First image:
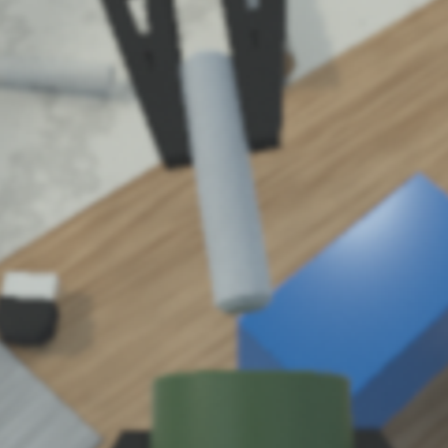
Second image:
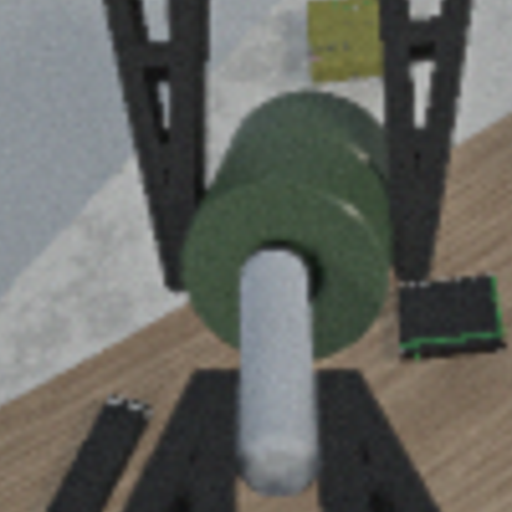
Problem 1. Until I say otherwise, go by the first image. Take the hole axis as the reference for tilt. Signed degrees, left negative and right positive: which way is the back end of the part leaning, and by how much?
-9°
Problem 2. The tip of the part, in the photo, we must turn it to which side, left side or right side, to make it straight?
left
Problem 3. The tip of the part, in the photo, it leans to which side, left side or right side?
right
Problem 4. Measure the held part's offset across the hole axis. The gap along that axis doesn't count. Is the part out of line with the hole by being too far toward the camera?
Yes
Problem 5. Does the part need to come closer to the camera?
No.
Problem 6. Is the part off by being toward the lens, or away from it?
Toward the lens, 5 mm.
